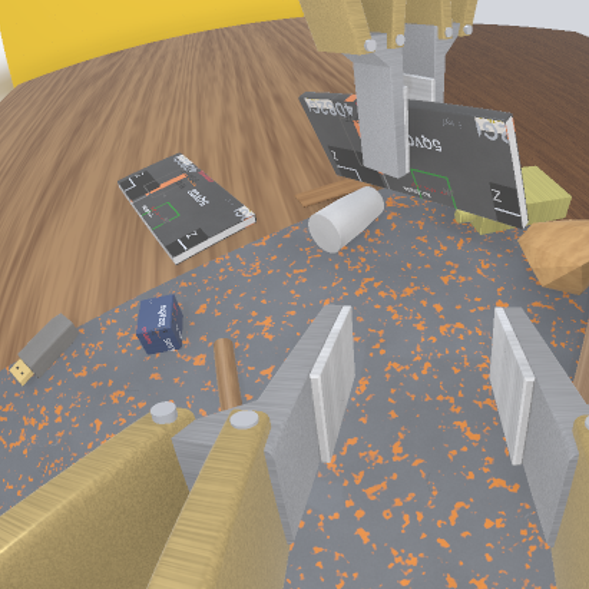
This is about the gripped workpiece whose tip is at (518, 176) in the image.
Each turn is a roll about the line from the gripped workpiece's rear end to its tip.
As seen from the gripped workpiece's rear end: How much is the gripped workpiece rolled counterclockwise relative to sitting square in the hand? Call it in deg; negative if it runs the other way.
-17.9

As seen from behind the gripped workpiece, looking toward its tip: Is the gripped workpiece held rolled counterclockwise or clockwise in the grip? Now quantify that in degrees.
clockwise, 17.9 deg

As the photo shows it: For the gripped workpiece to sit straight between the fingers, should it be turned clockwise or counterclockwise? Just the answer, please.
clockwise

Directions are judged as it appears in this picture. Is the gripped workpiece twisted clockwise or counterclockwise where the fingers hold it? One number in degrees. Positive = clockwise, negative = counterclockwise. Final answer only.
-17.9
